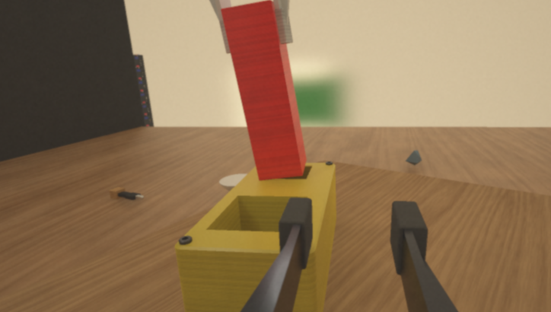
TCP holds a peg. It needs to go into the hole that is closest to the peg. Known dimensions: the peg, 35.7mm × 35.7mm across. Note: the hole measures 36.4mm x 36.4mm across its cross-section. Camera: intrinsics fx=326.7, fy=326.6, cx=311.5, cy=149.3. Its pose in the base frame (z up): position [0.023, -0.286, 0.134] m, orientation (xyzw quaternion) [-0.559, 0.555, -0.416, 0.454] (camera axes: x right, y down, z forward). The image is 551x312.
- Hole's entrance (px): [288, 171]
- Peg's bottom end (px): [284, 170]
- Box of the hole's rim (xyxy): [262, 165, 312, 178]
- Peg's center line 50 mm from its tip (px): [272, 112]
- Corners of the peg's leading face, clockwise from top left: [268, 165], [305, 160], [302, 175], [260, 180]
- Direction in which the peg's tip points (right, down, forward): [0.16, 0.94, 0.29]
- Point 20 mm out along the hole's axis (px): [287, 149]
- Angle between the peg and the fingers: 0 degrees
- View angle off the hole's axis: 72 degrees
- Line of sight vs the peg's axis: 70 degrees
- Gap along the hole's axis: 3.2 mm
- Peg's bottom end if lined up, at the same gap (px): [288, 168]
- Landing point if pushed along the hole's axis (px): [284, 173]
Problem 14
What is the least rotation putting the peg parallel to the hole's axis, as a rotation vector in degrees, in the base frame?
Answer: [7, 3, 0]
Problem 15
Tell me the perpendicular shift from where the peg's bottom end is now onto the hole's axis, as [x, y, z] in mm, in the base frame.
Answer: [5.6, -2.8, 0.0]
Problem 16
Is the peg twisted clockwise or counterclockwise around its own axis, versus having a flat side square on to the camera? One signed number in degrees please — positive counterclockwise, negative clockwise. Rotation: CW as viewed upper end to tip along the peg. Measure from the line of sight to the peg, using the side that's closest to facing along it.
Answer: -13
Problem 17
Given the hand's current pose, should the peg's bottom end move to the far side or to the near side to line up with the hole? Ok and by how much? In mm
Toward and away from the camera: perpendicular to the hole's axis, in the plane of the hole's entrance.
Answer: Can't tell exactly from this view: somewhere between 0.0 mm and 12.0 mm to the far side. I'd look again from closer, or from another side.
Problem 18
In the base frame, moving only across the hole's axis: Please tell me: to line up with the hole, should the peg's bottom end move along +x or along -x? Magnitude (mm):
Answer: Can't tell exactly from this view: probably between 2.0 mm -x and 10.0 mm +x. A closer look or another angle would help.
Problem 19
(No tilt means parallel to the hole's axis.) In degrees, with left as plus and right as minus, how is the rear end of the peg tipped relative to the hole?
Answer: +7°
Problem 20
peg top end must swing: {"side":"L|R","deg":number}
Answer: {"side":"R","deg":7}
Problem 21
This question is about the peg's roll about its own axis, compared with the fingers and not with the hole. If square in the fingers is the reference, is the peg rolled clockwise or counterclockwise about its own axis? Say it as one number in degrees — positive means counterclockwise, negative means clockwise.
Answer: 9
